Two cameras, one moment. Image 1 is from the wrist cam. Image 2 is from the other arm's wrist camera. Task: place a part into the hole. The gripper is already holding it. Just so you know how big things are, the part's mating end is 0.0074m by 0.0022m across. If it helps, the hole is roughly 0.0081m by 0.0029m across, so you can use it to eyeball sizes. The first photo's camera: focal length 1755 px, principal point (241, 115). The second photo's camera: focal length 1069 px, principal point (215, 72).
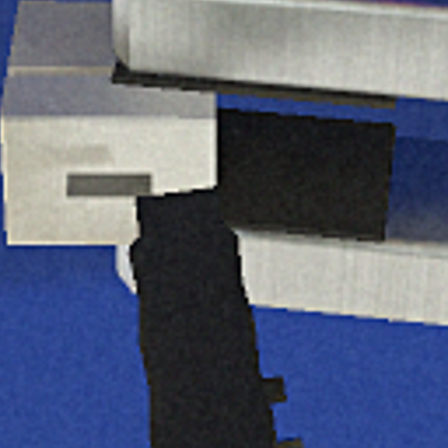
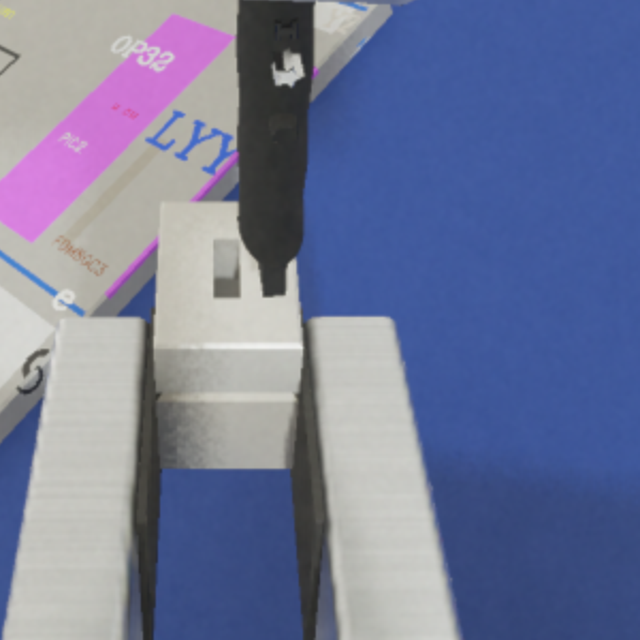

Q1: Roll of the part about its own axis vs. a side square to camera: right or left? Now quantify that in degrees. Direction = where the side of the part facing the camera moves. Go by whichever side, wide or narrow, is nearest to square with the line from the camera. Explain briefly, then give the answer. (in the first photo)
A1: Across its leading end, its midline runs from (135, 206) to (217, 195)
Square to the camera, that would run from (135, 207) to (217, 194)
So it's rolled about 2° right
Answer: right, 2°

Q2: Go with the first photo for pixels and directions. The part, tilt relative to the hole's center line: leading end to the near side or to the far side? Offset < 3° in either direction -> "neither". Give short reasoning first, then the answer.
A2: Leading end at (176, 201)
30 mm back along its center line: (213, 438)
If it were straight, that would be at (173, 433)
The difference has a component of 5.3 px to the far side
At about 9.73 px/mm, that's 5.3 / 9.73 = 0.5 mm
Its rear end leans asin(0.5 / 30) = 1° that way, so its leading end points to the near side
Answer: neither

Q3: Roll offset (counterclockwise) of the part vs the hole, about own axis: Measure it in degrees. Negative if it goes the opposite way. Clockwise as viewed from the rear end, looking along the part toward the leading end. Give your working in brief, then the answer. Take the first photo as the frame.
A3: Across its leading end, its midline runs from (135, 206) to (217, 195)
Matched to the hole, that would run from (135, 203) to (217, 198)
So it's rolled about 5° counterclockwise
Answer: +5

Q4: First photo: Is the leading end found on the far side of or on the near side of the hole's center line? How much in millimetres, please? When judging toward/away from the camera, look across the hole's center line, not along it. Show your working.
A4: The first photo: leading end at (176, 201), hole at (108, 185)
The second photo: leading end at (269, 265), hole at (227, 268)
Let g be the gap along the axis, d the offset away from the first photo's camera, and s the offset to the right in the first photo
s ≈ 6.3 mm
In the first photo it looks 1.0 mm out along the axis: 0.58 g + 0.81 d - 0.03 s = 1.0
In the second photo it looks 4.1 mm across the axis (right is positive): -1.0 d - 0.02 s = 4.1
Solving: g = 8.0 mm, d = -4.2 mm
Answer: near side, 4.2 mm

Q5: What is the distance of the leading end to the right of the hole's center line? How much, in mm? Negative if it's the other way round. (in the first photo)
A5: +6.3

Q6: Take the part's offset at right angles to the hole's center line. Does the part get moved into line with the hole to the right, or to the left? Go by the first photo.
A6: left

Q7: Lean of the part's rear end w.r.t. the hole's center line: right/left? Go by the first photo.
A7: right

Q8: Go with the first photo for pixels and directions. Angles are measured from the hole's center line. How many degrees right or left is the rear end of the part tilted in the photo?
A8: 6° right.
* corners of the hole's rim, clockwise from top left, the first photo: (65, 172), (151, 173), (151, 197), (66, 197)
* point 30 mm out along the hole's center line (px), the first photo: (93, 400)
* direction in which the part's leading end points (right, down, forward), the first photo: [-0.12, -0.56, 0.82]
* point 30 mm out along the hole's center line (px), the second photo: (230, 44)
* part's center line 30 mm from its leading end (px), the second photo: (275, 40)
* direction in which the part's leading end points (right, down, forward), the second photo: [0.02, 0.71, 0.71]
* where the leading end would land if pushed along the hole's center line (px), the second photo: (266, 317)
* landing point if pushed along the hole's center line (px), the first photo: (177, 151)

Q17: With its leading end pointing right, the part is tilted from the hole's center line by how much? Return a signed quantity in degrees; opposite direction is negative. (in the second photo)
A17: +1

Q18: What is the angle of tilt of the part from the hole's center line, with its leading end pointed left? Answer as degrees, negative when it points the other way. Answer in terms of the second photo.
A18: -1

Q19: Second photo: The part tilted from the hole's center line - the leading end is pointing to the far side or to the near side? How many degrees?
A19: far side, 6°

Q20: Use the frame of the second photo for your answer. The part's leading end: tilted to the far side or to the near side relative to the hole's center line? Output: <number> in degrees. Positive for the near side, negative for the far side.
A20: -6
